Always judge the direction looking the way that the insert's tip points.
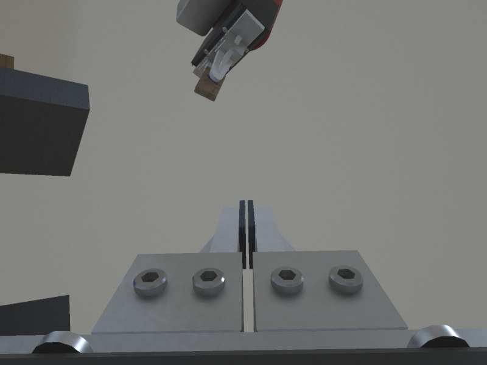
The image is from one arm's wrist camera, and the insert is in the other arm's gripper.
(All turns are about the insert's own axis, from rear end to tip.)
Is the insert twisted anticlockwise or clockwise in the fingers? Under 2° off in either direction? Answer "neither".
clockwise
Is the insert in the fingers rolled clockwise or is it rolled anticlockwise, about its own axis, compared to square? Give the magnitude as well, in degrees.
clockwise, 18°
